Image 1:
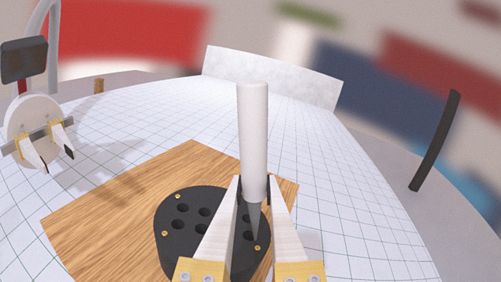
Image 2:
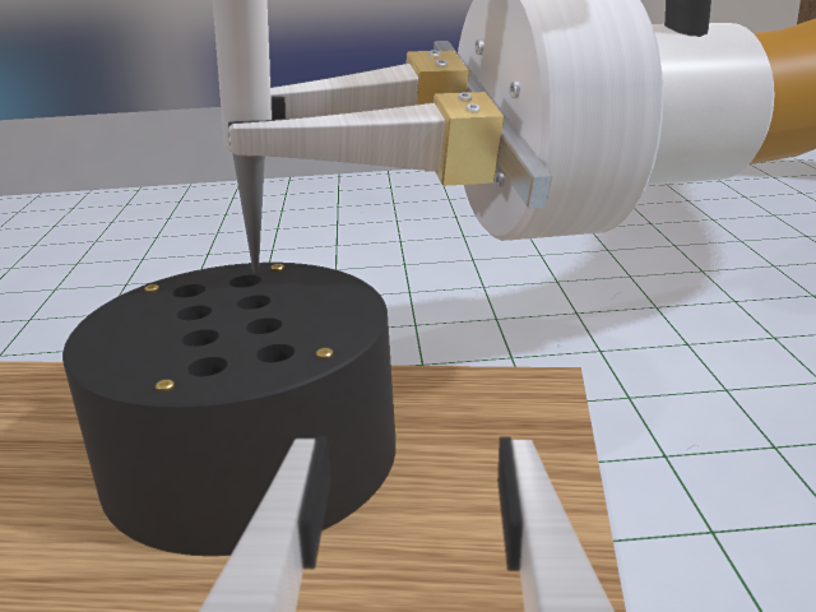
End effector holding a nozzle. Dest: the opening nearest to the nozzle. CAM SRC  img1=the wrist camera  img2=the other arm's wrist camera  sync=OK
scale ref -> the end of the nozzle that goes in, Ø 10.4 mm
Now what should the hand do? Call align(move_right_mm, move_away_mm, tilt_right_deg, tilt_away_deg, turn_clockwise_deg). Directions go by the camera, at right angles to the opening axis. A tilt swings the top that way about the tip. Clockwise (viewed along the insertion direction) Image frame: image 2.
align(-4.0, -4.7, -4, 15, 0)
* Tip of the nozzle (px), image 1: [255, 239]
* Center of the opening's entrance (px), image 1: [249, 235]
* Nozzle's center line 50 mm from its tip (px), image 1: [254, 192]
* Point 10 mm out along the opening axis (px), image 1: [252, 227]
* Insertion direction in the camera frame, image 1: [-0.24, 0.89, 0.40]
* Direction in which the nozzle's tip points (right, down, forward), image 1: [0.02, 0.89, 0.46]
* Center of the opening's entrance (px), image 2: [245, 281]
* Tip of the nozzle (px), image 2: [255, 271]
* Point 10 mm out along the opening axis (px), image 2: [241, 253]
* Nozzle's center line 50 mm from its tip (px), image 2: [248, 139]
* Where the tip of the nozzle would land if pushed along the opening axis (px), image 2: [256, 274]
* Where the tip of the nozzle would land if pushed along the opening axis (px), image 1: [254, 240]
